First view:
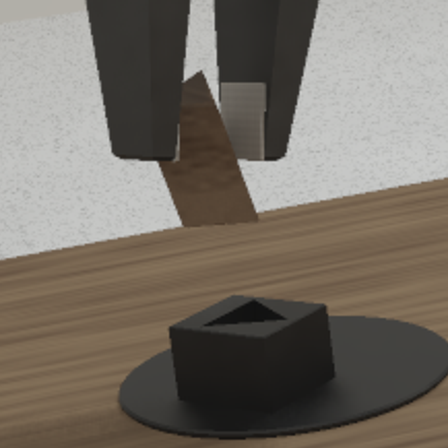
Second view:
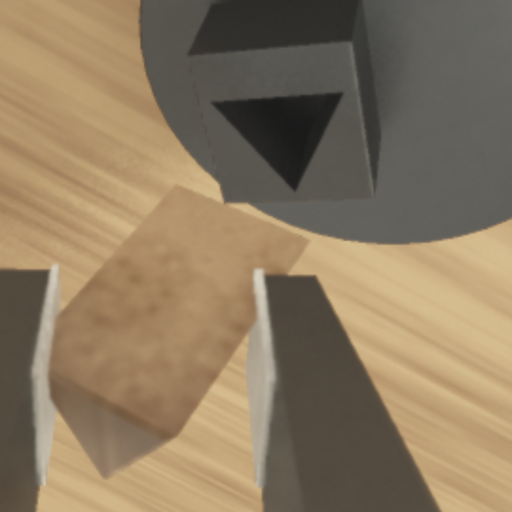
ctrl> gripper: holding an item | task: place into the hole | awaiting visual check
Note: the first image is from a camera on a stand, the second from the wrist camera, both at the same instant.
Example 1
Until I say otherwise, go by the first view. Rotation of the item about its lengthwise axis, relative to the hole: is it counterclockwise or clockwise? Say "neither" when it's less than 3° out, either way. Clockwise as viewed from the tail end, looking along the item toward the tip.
clockwise
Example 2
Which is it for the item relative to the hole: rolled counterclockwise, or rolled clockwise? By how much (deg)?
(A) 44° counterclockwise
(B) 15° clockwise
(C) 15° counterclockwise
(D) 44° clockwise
B
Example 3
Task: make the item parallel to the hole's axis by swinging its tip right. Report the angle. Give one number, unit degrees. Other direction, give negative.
-11
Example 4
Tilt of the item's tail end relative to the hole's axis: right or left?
left
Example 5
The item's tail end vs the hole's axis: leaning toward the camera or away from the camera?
toward
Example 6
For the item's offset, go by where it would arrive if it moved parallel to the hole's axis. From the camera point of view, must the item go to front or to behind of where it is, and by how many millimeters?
To behind, 1.5 mm
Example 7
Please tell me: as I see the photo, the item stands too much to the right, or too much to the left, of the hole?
Too much to the left
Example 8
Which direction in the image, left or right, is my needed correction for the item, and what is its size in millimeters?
Right, 1.0 mm
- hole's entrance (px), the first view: (247, 315)
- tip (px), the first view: (229, 212)
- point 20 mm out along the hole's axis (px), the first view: (237, 242)
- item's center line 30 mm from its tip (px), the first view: (192, 114)
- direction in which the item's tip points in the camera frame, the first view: [0.30, 0.83, 0.47]
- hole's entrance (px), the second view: (282, 130)
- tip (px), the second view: (242, 238)
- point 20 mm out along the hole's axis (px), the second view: (263, 201)
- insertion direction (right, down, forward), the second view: [0.21, -0.53, 0.82]
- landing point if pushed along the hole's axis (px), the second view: (272, 131)
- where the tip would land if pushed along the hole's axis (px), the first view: (243, 317)
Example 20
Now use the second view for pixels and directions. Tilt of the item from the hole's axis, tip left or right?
right
